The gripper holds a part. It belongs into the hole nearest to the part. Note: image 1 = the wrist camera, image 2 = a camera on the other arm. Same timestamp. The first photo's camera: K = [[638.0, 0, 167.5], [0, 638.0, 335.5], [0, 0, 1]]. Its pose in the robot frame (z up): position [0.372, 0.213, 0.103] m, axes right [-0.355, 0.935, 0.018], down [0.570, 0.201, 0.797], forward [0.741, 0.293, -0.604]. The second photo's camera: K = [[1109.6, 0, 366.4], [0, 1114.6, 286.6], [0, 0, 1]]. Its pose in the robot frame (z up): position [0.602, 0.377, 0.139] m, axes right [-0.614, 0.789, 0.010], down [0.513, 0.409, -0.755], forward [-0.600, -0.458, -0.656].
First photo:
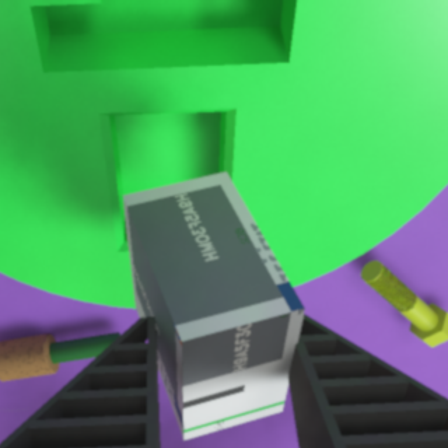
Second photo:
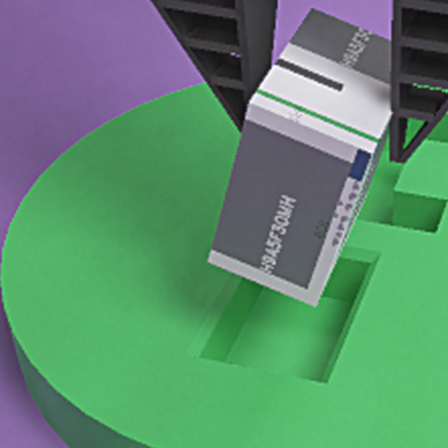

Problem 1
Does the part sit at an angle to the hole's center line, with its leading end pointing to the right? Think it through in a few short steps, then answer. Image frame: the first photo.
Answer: Leading end at [177, 244]
30 mm back along its center line: [221, 343]
If it were straight, that would be at [180, 349]
The difference has a component of 41.2 px to the right
At about 4.93 px/mm, that's 41.2 / 4.93 = 8.4 mm
Its back end leans asin(8.4 / 30) = 16° that way, so its leading end points to the left
Final answer: No

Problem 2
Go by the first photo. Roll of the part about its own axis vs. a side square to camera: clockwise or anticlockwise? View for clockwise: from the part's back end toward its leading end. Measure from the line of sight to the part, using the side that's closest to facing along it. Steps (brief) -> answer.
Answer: Across its leading end, its midline runs from [129, 256] to [223, 233]
Square to the camera, that would run from [132, 265] to [222, 223]
So it's rolled about 16° clockwise
Final answer: Clockwise
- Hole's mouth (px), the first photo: [170, 187]
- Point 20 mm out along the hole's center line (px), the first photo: [172, 244]
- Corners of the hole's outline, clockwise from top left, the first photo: [108, 120], [227, 116], [221, 243], [124, 246]
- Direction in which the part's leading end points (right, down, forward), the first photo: [-0.30, -0.76, 0.58]
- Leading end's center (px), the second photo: [290, 229]
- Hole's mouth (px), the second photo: [288, 300]
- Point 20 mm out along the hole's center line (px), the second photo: [285, 228]
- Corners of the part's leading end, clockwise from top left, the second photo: [267, 160], [364, 200], [315, 306], [207, 261]
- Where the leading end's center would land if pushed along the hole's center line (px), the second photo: [293, 301]
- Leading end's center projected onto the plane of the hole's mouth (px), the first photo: [174, 187]
